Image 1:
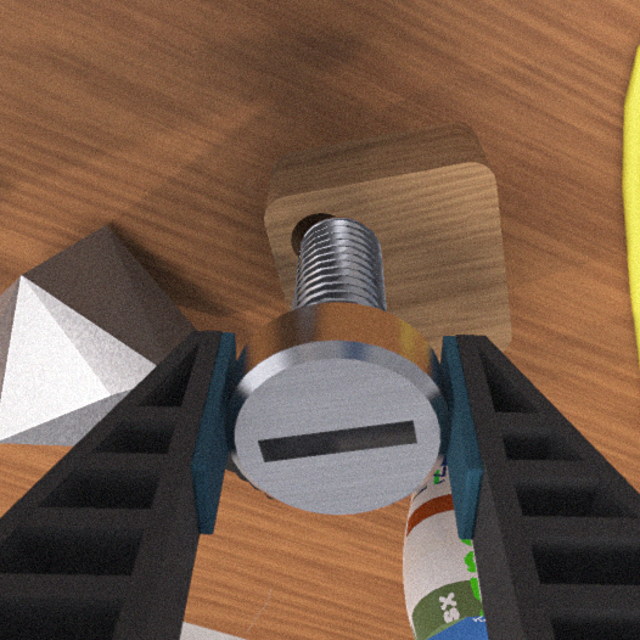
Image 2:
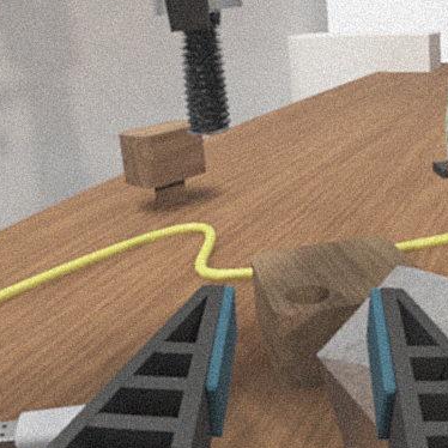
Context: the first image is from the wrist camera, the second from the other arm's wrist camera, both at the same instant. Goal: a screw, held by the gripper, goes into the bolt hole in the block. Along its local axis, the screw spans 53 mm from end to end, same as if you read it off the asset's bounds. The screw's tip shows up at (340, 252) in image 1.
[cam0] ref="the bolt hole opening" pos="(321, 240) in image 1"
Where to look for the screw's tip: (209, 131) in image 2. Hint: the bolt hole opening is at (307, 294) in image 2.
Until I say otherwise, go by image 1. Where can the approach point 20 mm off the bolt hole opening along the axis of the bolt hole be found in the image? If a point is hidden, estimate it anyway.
(320, 276)

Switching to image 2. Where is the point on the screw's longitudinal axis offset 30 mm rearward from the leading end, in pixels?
(201, 46)

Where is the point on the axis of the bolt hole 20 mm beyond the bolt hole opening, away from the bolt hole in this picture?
(304, 245)

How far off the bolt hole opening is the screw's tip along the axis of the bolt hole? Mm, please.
63.7 mm

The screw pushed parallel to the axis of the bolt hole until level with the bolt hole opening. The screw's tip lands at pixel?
(228, 294)

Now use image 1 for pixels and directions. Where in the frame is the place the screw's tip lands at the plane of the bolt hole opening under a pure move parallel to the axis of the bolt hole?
(337, 135)

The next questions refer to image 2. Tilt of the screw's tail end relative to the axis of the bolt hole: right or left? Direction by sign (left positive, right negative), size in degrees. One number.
0.0

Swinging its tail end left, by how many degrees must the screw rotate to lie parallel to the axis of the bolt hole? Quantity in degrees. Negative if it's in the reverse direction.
0.0

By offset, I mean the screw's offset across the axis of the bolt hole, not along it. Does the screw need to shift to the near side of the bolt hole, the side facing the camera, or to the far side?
near

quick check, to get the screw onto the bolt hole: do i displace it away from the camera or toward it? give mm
toward the camera, 6.0 mm

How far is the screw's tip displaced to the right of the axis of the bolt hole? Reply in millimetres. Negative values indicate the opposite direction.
-30.2
